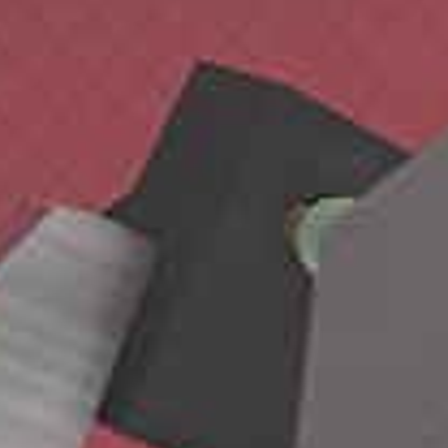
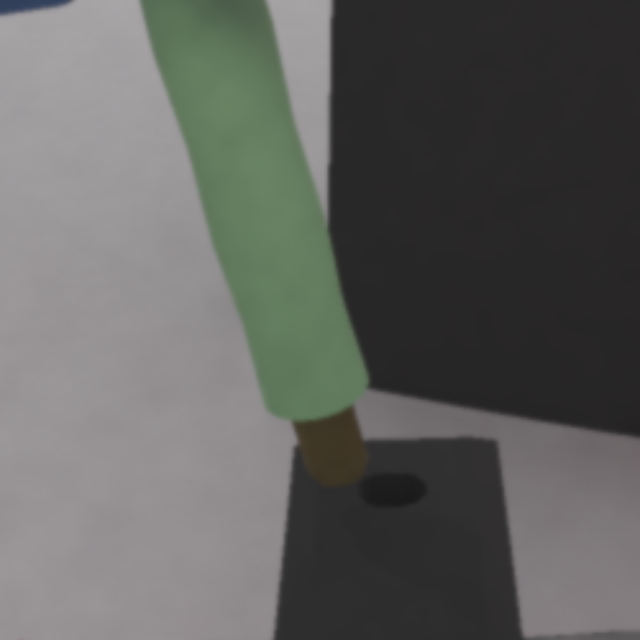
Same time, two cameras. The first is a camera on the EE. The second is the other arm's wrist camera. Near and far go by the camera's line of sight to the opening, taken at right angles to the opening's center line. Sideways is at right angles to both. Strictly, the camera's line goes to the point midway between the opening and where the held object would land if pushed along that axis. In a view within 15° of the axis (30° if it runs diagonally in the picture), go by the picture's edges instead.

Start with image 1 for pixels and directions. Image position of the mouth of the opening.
(329, 220)

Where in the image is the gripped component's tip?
(305, 227)

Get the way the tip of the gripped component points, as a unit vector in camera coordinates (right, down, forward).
[-0.42, 0.03, 0.91]

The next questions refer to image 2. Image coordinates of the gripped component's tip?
(341, 475)

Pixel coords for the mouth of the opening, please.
(392, 488)

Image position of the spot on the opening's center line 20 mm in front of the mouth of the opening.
(385, 211)

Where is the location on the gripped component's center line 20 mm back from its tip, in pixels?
(257, 193)

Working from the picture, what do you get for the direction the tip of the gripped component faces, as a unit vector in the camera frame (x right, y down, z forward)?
[0.24, 0.91, 0.34]

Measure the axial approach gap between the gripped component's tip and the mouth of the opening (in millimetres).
2.4

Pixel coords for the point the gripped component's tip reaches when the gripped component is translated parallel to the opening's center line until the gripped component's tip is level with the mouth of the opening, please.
(342, 503)

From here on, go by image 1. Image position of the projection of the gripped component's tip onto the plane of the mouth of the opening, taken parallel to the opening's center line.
(288, 220)

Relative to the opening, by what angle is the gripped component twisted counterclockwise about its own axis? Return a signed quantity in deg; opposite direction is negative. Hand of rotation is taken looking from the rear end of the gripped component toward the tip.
0

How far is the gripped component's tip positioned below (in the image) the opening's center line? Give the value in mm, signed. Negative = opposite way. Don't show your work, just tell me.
+1.1

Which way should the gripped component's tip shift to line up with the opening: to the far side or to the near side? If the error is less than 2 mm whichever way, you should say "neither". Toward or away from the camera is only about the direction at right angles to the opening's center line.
far side

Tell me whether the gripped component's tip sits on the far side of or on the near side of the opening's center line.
near side

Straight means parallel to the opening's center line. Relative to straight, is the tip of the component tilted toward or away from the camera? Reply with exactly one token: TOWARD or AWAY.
AWAY

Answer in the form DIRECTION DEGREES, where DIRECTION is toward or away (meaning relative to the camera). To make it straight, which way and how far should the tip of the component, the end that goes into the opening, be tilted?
toward 10
